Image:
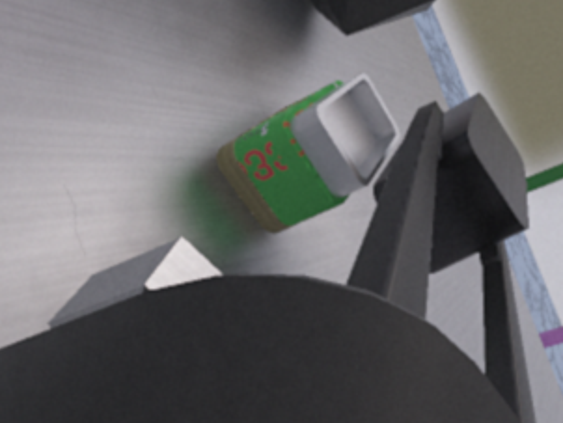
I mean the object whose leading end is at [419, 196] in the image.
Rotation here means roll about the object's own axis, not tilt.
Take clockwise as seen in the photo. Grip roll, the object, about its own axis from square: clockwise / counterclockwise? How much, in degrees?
clockwise, 12°
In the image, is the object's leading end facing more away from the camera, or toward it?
away
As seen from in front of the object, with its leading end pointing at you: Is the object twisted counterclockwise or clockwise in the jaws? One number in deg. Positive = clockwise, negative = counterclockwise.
-12
